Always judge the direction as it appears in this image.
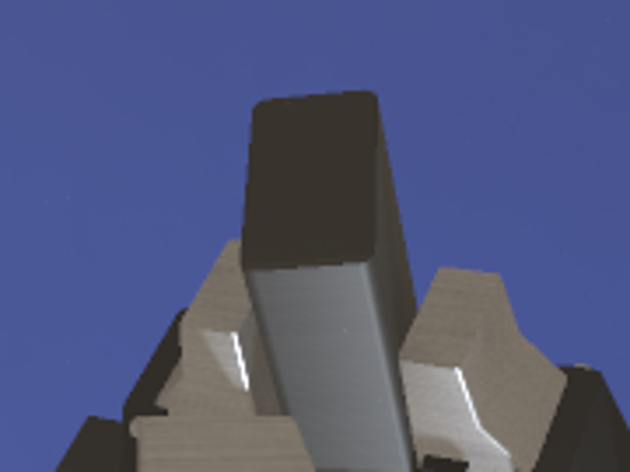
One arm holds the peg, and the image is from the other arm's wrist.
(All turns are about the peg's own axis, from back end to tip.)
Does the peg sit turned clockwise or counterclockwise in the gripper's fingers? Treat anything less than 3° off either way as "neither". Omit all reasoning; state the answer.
Counterclockwise

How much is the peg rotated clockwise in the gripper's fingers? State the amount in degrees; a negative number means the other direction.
-18
